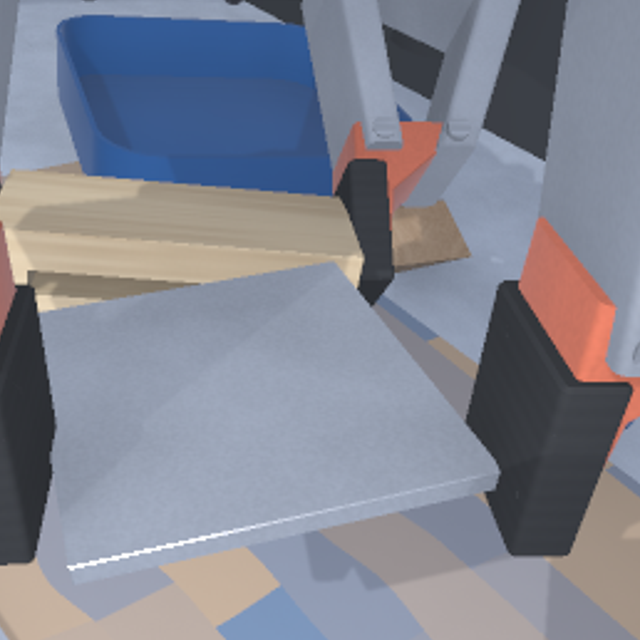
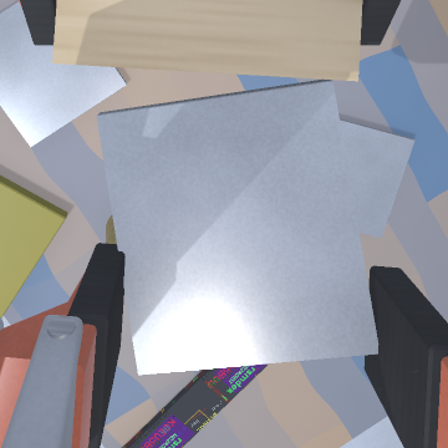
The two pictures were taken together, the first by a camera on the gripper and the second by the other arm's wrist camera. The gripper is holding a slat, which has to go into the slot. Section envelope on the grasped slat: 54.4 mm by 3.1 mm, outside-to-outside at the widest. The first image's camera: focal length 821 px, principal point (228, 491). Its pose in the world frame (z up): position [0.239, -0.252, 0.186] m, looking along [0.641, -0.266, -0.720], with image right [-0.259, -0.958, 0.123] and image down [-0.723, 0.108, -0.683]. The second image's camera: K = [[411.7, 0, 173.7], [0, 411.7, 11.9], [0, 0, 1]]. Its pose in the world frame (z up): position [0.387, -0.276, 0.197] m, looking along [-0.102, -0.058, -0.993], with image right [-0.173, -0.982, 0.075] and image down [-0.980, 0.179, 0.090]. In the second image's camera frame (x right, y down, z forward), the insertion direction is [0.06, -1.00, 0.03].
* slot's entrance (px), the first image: (183, 293)
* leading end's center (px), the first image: (185, 294)
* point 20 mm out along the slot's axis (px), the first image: (181, 350)
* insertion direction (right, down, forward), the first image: [-0.03, -0.65, 0.76]
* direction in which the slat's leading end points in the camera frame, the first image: [-0.26, -0.64, 0.73]
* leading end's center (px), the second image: (211, 96)
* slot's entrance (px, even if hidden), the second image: (209, 68)
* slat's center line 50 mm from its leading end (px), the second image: (247, 312)
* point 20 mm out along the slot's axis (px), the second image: (204, 152)
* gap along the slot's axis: 6.3 mm
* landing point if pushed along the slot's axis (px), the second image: (213, 69)
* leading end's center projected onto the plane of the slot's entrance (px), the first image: (186, 278)

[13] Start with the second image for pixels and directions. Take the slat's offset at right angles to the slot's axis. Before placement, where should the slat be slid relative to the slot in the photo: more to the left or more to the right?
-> It should be slid more to the left.

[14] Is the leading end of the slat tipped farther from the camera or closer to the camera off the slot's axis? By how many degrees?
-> closer, 1.6°

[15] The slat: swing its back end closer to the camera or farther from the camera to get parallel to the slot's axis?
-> closer

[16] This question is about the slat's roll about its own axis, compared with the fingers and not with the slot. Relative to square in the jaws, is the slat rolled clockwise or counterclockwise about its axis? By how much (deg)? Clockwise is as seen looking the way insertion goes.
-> counterclockwise, 3.5°

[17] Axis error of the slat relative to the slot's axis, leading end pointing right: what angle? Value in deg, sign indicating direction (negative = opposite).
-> -13.1

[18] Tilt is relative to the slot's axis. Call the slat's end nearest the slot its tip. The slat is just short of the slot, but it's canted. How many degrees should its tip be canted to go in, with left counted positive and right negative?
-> -13.1°

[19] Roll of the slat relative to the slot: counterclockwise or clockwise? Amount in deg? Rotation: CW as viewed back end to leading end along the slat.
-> counterclockwise, 8.7°

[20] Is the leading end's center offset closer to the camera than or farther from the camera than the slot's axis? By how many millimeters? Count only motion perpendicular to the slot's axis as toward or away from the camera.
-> closer, 3.0 mm
